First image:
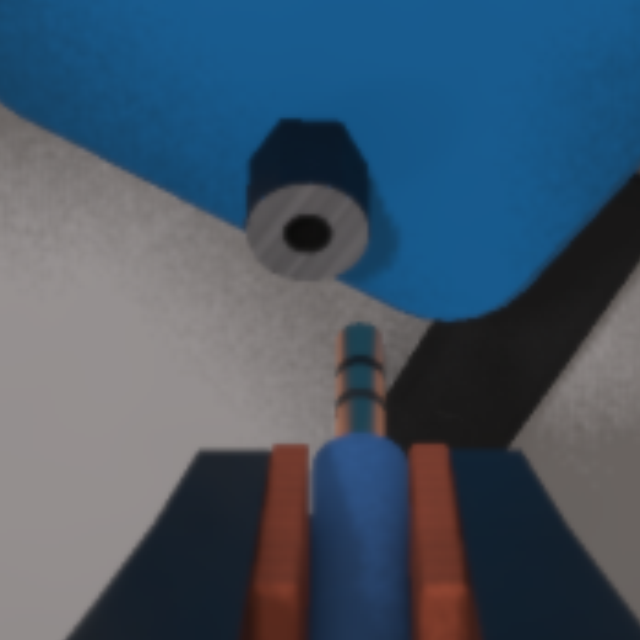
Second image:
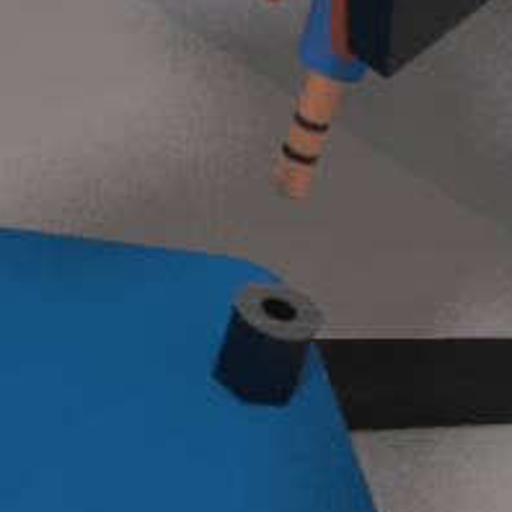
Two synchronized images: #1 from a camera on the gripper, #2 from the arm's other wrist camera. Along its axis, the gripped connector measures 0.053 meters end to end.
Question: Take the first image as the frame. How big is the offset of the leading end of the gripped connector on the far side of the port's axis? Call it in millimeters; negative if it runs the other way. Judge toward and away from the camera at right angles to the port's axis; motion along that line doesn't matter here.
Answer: 0.6
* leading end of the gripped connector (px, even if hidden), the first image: x=360, y=335
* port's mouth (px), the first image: x=307, y=233
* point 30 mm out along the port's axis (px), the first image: x=303, y=506
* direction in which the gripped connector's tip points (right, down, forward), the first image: [0.02, -0.64, 0.77]
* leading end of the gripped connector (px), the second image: x=287, y=190
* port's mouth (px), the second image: x=279, y=309
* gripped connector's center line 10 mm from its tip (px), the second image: x=317, y=100
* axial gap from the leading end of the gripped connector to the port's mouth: 11.8 mm
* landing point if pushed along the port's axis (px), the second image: x=255, y=286
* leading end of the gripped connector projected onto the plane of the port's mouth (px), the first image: x=358, y=239

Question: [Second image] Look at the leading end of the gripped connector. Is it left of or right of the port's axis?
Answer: left
